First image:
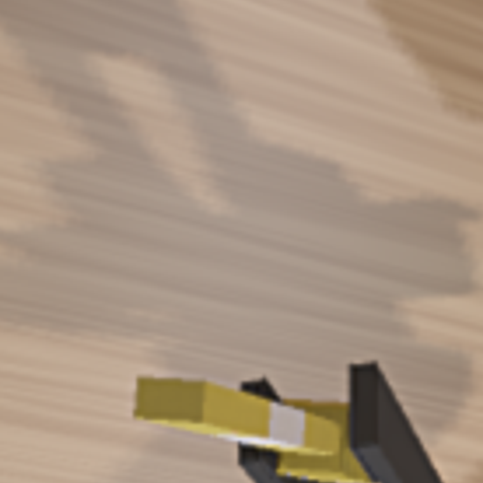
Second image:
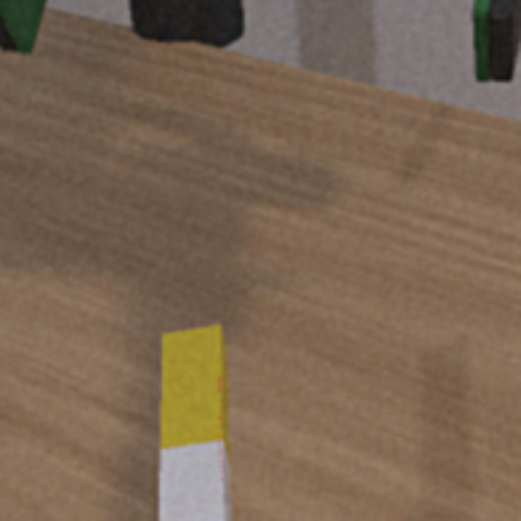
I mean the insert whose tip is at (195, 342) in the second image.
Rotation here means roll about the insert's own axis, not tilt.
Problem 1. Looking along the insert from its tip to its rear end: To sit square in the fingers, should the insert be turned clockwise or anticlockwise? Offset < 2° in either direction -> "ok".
Anticlockwise
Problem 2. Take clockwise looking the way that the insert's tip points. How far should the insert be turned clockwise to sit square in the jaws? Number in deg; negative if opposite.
11.8
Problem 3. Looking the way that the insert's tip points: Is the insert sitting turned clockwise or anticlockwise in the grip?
Anticlockwise
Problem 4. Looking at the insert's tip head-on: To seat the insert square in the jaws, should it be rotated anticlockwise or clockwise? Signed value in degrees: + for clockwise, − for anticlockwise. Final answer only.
-11.8
